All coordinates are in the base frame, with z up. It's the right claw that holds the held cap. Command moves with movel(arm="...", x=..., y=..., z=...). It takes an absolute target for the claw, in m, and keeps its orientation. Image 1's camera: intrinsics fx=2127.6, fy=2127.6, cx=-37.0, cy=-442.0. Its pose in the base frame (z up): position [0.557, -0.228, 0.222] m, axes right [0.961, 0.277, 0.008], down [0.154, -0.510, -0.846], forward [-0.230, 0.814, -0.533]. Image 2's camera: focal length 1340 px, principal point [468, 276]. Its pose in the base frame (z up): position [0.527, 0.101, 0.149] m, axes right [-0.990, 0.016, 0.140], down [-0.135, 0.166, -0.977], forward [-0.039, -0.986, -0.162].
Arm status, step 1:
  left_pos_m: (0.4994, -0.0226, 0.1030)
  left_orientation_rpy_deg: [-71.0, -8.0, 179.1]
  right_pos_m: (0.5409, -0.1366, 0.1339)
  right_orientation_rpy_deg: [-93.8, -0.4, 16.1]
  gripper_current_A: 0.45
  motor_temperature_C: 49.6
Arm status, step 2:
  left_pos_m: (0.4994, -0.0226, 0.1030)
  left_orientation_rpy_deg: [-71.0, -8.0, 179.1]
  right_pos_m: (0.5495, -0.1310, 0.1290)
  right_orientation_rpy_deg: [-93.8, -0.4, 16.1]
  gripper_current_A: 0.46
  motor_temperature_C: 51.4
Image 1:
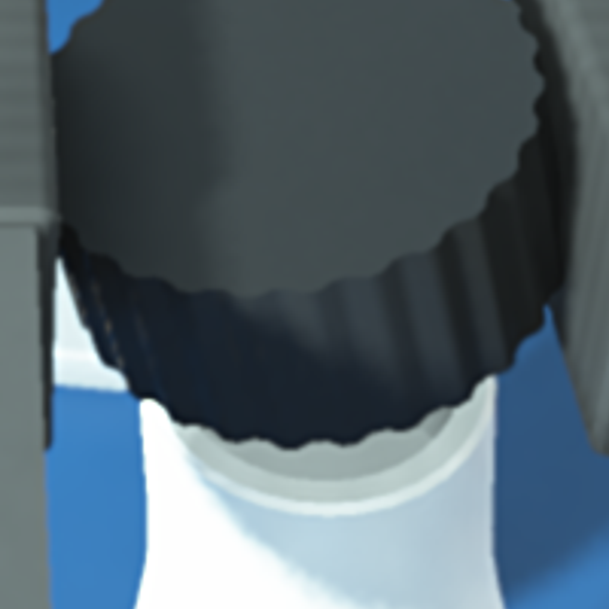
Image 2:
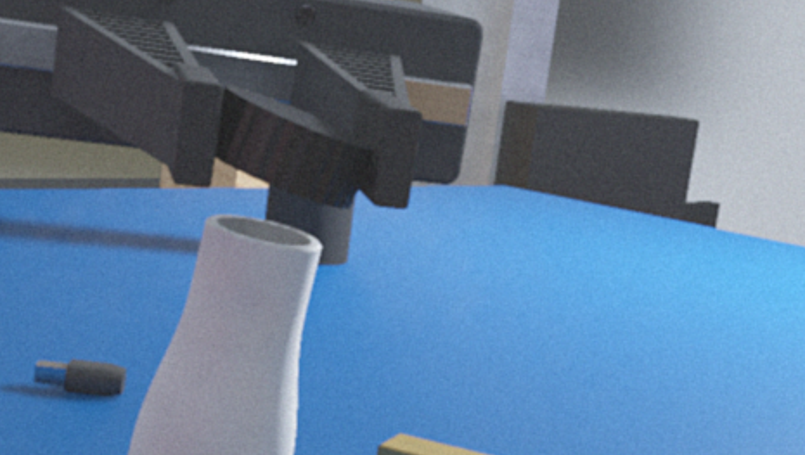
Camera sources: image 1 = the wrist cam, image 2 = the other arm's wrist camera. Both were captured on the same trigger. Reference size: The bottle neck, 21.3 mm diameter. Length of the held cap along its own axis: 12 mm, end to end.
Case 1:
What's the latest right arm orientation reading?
[-93.8, -0.4, 16.1]

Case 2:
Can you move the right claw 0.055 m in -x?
movel(arm="right", x=0.4945, y=-0.1310, z=0.1290)

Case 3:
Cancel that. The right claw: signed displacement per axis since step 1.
(0.0086, 0.0056, -0.0049)
